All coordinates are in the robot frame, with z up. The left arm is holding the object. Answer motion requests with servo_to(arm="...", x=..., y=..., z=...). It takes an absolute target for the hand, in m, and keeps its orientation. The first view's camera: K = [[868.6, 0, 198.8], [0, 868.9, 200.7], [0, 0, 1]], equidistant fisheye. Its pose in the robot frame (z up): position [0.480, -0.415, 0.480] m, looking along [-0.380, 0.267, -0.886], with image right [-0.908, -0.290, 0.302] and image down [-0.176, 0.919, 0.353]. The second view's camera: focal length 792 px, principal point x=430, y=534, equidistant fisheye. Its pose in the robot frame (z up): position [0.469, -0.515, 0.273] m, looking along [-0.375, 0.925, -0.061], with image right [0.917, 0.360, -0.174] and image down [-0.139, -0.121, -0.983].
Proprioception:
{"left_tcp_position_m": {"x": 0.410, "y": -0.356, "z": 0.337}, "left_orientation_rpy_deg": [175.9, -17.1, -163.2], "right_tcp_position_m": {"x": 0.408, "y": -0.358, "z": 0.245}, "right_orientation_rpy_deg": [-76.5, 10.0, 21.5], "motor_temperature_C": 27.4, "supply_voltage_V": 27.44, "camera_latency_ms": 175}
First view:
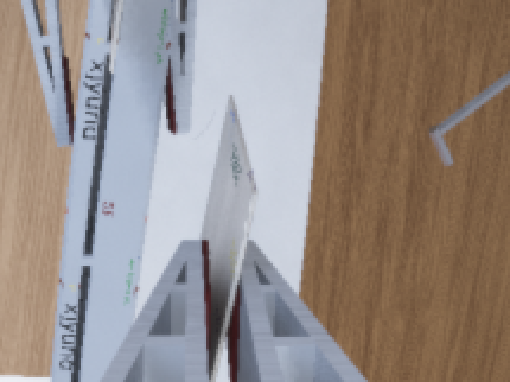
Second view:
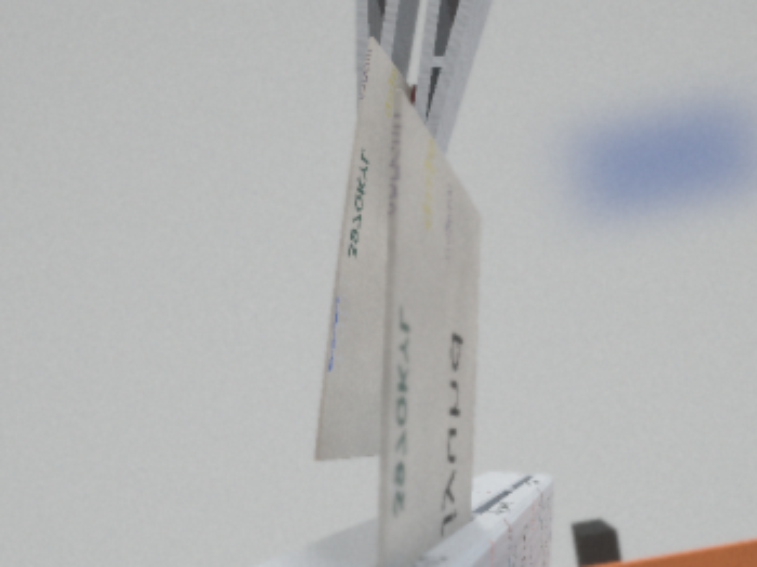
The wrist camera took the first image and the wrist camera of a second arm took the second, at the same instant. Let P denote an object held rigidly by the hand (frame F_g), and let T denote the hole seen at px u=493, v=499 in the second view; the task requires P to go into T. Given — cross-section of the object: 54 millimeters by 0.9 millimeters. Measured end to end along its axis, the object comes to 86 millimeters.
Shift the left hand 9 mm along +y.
servo_to(arm="left", x=0.410, y=-0.347, z=0.337)
